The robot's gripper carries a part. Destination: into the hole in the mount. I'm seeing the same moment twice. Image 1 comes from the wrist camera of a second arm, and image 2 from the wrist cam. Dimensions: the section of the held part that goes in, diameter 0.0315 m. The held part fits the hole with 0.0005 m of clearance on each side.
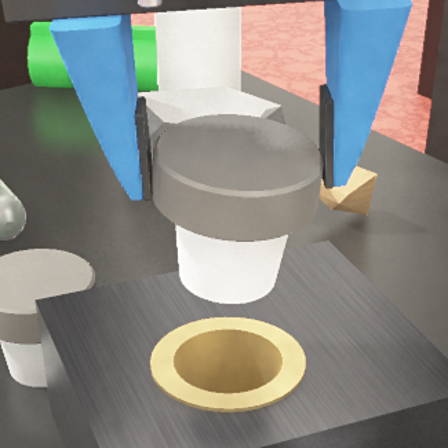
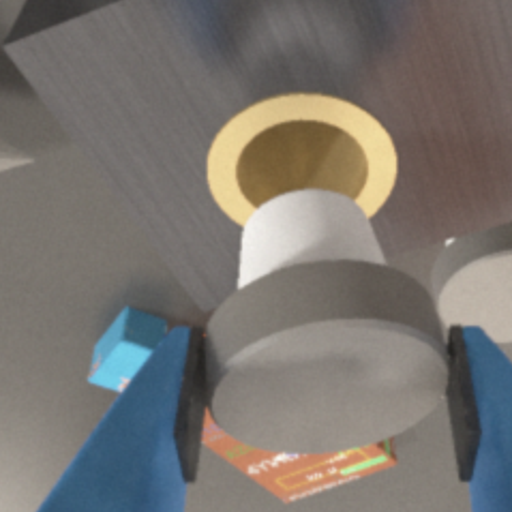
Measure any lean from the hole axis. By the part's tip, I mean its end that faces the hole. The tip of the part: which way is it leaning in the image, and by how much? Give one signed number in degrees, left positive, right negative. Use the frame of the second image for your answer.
4°

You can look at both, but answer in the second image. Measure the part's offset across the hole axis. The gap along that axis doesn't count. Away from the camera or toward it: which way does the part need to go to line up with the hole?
away

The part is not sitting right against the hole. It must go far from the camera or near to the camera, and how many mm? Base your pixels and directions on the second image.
Far from the camera, by 5 mm.

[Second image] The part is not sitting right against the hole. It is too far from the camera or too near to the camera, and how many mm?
Too near to the camera, by 5 mm.

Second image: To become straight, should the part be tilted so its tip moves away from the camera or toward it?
It should be tilted so its tip moves away from the camera.

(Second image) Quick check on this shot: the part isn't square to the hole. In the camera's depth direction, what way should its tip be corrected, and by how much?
Away from the camera, 4°

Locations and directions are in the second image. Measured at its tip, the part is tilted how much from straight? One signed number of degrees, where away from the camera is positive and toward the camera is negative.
-4°
